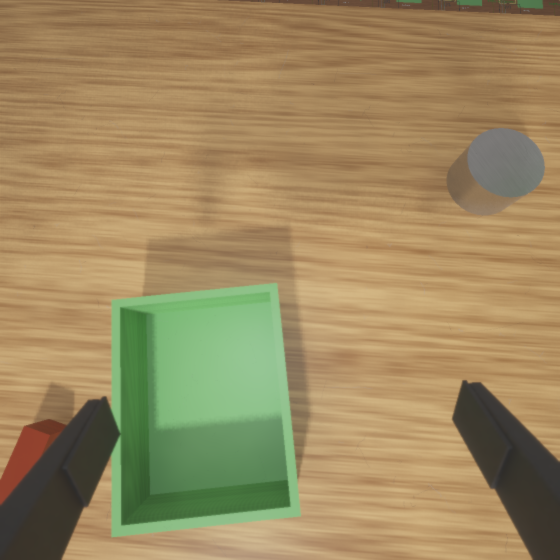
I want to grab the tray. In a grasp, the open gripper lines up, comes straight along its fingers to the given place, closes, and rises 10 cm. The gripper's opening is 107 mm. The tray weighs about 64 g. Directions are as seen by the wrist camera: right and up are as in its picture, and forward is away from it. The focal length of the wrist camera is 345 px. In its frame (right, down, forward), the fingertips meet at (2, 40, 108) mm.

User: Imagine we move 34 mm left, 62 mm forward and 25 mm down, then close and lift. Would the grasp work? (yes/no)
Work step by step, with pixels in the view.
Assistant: Open fingertips: (104, 417) and (322, 407)
Their height above the table: 23 mm
Way in: clear.
The fingers overlap it by 25 mm from their tips.
Width at the pads: 82 mm
Once gripped, the pads press on it head-on.
Weight: about 64 g
Center of mass: (210, 395)
The pads can hold that.
Answer: yes

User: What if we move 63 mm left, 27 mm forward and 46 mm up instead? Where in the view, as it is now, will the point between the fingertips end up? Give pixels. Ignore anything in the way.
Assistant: (121, 263)

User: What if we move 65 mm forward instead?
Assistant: (283, 359)
